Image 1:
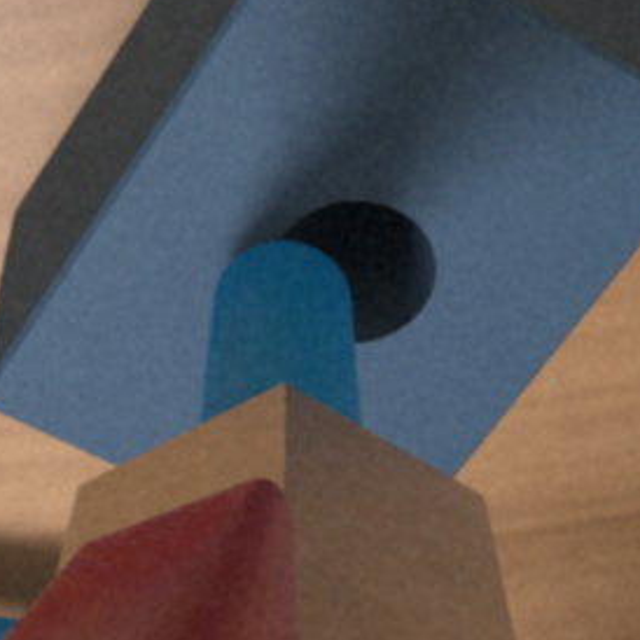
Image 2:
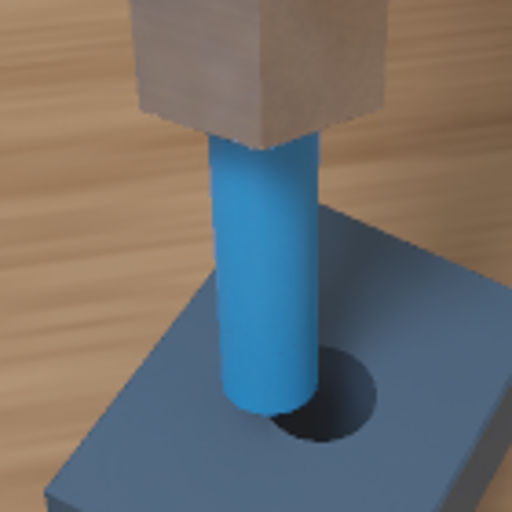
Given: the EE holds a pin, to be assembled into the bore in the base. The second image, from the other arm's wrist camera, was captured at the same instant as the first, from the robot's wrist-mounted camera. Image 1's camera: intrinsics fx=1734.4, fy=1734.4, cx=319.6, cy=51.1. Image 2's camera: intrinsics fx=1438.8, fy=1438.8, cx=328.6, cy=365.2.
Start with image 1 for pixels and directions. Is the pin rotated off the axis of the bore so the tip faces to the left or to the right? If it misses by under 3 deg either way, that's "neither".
neither
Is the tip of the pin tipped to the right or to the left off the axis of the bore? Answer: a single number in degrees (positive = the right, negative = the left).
1
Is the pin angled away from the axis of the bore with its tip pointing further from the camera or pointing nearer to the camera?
further
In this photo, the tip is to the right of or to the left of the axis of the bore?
left
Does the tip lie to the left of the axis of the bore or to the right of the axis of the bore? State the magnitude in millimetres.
left, 6.1 mm
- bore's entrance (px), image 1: [352, 273]
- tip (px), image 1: [281, 306]
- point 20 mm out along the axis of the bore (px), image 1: [372, 420]
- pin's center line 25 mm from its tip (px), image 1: [280, 450]
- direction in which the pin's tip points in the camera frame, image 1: [-0.02, -0.25, 0.97]
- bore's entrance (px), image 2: [318, 392]
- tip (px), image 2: [269, 380]
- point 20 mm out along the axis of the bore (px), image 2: [328, 290]
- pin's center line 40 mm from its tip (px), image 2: [262, 93]
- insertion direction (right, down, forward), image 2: [-0.06, 0.58, 0.82]
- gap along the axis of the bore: 3.8 mm
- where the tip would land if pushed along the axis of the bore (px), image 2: [269, 397]
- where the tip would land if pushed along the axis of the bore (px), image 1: [280, 281]
